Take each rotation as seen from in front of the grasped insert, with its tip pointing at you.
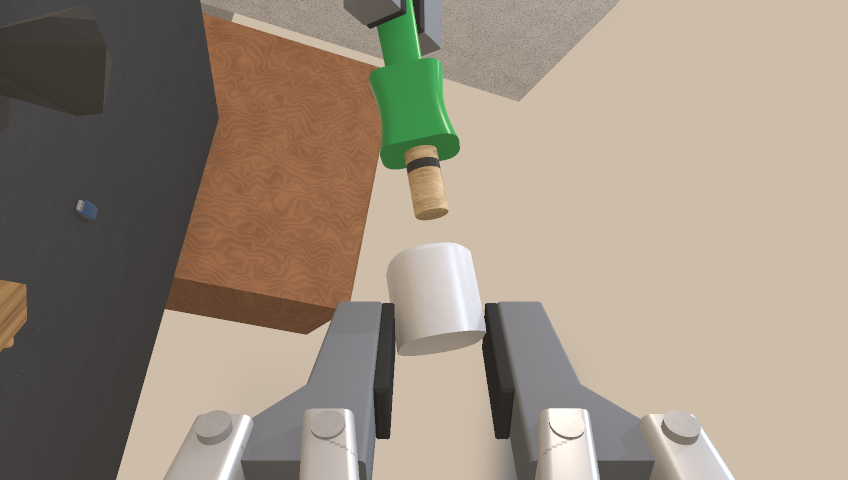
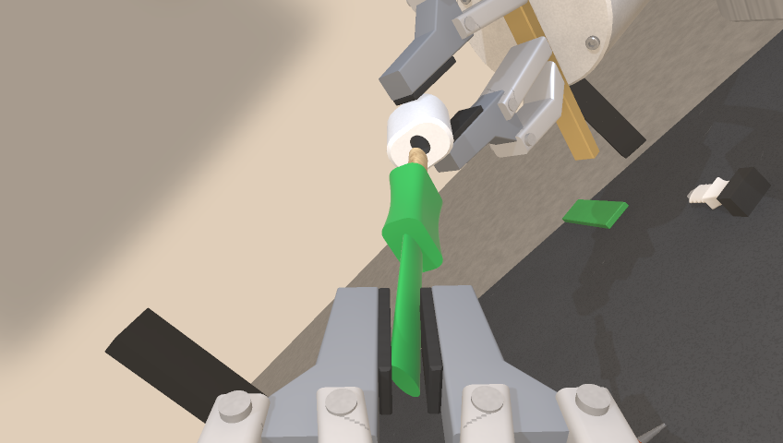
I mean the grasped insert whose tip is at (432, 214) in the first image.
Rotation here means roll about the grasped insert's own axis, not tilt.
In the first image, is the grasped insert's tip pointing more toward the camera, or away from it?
Toward
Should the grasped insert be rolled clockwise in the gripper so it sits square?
No
